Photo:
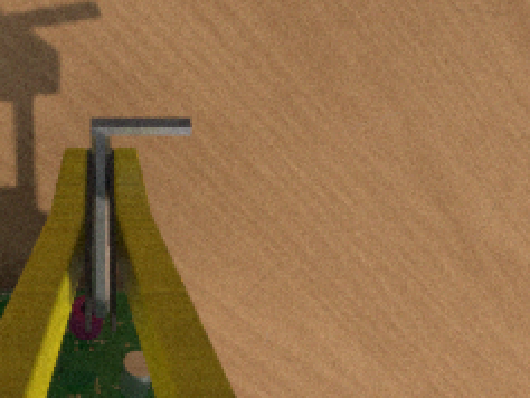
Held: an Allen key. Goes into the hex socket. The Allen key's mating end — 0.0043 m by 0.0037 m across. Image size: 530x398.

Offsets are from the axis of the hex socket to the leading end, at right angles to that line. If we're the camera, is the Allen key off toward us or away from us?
toward us
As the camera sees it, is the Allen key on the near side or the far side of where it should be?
the near side
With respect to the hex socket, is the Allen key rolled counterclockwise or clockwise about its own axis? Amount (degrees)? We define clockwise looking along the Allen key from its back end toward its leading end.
Unclear from this view: somewhere between 34° clockwise and 5° counterclockwise. I'd look again from closer, or from another side.
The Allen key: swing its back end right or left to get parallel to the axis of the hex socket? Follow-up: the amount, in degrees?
right, 9°
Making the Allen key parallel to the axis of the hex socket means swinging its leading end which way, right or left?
left
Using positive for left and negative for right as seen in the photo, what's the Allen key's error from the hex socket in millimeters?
-3.1 mm
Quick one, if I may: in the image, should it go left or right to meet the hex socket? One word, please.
left
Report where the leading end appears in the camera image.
[100, 312]
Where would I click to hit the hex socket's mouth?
[88, 308]
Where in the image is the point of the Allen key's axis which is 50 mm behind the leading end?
[100, 148]
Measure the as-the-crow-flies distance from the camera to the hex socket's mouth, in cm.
19.9 cm
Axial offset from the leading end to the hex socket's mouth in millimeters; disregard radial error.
2.1 mm
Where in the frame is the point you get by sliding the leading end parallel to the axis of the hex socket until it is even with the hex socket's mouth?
[99, 318]
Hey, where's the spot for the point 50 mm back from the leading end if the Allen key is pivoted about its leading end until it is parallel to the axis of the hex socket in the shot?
[135, 148]
